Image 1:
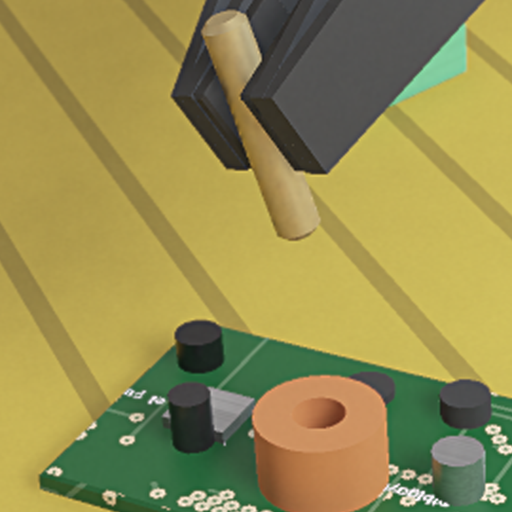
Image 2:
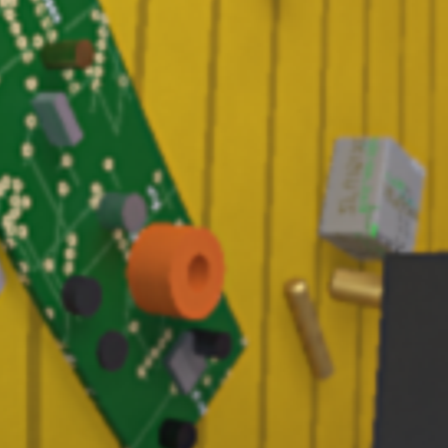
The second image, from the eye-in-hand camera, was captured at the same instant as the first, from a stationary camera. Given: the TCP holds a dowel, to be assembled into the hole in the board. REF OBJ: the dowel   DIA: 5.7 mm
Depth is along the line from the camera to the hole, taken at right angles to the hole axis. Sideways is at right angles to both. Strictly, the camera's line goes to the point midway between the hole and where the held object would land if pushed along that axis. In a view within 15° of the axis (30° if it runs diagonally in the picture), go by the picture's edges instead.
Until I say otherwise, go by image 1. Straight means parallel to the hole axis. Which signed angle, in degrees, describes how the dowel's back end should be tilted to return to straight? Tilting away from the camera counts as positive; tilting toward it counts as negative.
-4°

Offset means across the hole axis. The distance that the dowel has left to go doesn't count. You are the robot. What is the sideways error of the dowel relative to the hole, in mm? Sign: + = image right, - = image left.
-0.6 mm

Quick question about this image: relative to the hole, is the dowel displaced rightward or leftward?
It's displaced leftward.

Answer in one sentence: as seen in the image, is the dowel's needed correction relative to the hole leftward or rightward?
Its needed correction is rightward.

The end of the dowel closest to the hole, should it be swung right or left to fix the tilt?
It should be swung left.

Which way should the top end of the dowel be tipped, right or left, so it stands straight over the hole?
It should be tipped right.
